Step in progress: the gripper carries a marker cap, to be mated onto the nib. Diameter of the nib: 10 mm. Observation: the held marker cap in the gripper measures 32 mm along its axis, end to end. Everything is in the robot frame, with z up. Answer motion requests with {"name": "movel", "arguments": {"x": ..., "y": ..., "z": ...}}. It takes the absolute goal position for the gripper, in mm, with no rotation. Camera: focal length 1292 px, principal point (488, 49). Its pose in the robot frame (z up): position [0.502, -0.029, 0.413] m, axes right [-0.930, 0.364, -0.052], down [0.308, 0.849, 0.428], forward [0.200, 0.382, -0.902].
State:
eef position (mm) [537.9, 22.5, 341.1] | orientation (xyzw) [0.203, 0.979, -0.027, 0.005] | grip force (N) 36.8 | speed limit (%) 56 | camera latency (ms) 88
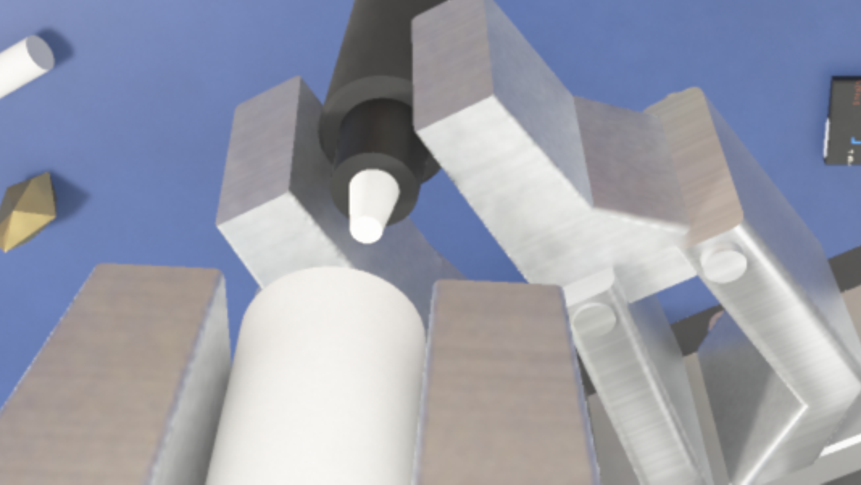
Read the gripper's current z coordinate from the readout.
341.1

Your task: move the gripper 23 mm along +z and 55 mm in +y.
{"name": "movel", "arguments": {"x": 537.9, "y": 77.5, "z": 364.1}}

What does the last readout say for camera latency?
88 ms
